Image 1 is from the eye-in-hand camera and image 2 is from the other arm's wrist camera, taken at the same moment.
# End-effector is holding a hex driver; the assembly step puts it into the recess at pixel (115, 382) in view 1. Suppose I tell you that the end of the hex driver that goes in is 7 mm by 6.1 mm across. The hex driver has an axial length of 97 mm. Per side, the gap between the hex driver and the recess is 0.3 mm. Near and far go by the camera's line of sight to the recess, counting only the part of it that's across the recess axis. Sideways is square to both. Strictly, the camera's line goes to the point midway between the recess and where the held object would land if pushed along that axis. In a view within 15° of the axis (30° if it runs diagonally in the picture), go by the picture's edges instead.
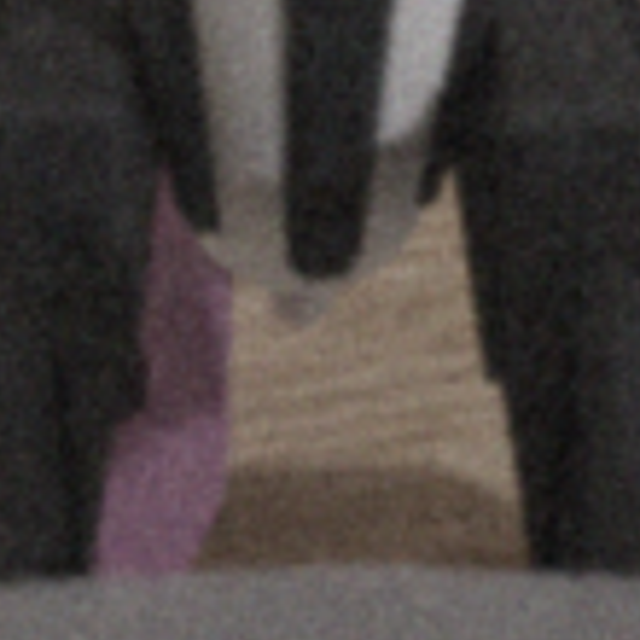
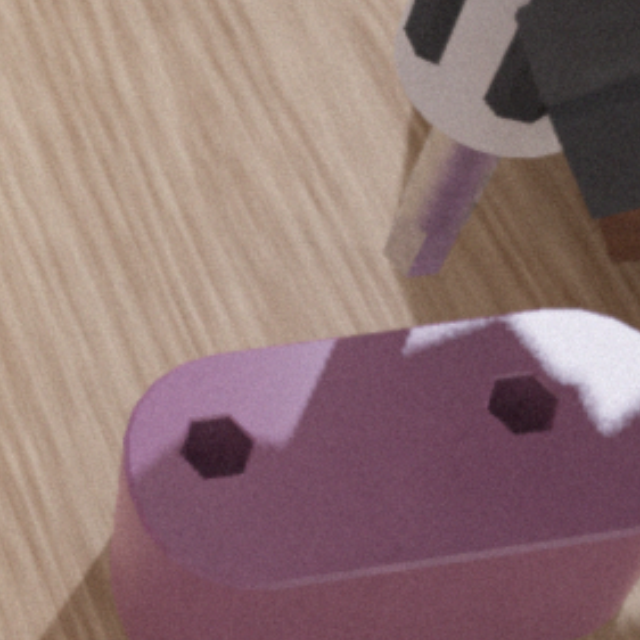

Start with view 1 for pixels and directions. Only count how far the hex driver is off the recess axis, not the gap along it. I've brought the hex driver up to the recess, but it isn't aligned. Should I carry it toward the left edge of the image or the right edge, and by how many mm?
The left edge, 17.4 mm
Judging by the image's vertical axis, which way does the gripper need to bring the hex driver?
Down
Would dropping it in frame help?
Yes
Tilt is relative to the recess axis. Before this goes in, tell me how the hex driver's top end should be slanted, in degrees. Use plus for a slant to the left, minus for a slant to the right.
-7°
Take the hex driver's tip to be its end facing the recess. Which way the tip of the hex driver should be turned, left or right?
It should be turned to the left.
